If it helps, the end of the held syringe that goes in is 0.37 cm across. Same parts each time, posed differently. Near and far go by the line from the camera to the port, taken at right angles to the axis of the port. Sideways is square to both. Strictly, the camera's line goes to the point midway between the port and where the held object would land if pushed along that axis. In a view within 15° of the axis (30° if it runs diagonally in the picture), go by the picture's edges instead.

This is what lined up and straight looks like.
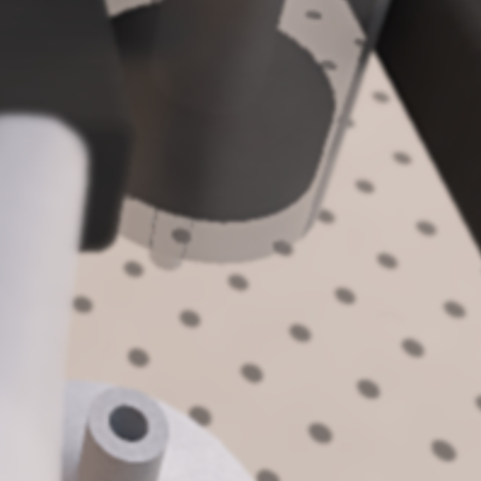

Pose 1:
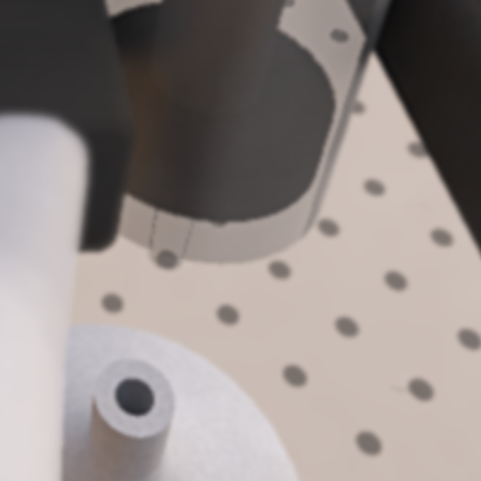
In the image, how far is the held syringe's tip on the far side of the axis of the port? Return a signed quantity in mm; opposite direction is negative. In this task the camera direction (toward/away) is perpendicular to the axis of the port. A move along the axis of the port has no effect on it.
1.2
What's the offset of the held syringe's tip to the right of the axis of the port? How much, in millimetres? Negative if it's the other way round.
0.4
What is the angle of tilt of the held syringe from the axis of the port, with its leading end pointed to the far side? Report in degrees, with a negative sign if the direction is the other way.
-9
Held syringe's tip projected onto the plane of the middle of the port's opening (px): (140, 387)

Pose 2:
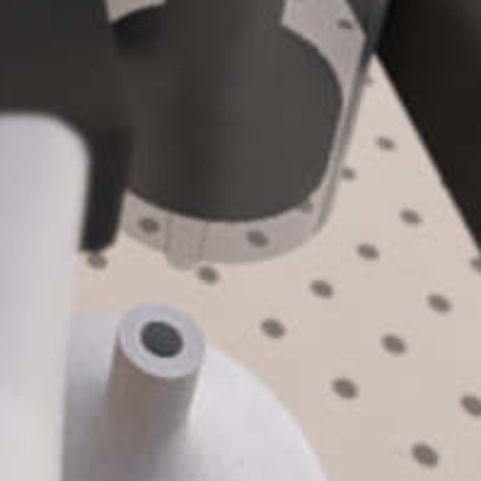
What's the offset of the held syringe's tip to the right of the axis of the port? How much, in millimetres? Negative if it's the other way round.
0.1
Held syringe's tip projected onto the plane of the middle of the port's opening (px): (163, 339)
